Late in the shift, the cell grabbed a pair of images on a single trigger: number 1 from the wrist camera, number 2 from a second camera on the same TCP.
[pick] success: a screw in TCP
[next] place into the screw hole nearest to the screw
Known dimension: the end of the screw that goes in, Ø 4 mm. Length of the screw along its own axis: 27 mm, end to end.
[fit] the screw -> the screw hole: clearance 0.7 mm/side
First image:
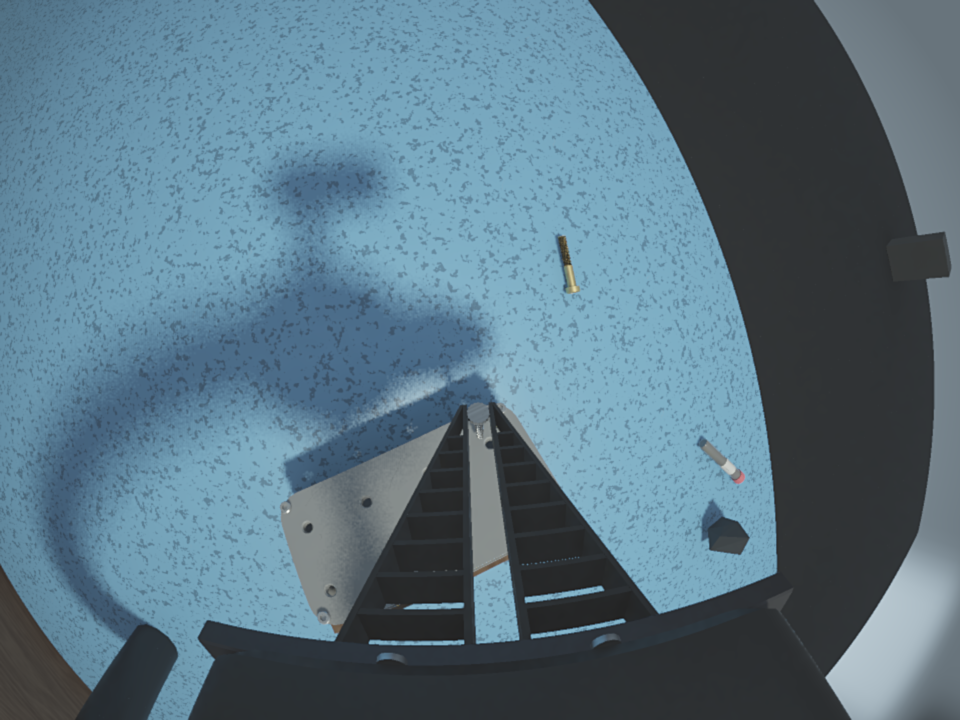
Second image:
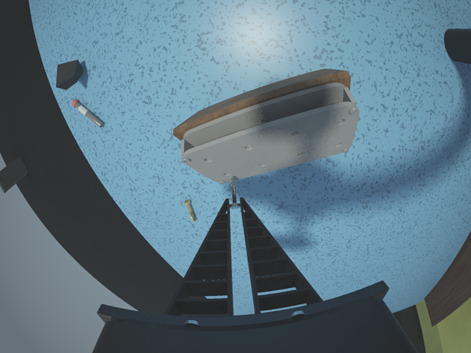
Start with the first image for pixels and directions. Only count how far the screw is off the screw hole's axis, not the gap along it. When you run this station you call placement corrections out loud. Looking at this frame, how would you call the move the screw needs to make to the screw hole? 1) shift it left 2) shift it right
2
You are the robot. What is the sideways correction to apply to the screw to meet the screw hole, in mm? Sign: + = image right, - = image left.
+5 mm
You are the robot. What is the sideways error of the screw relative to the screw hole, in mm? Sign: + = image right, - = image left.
-5 mm
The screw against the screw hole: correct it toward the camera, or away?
toward the camera
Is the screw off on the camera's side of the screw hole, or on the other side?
the other side
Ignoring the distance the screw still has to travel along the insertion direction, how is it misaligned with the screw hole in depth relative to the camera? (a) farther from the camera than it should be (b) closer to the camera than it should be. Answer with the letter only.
a
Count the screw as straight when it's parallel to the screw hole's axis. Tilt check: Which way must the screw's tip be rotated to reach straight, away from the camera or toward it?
The tip must be rotated 2° toward the camera.
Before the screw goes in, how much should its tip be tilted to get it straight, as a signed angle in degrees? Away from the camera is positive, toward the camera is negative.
-2°
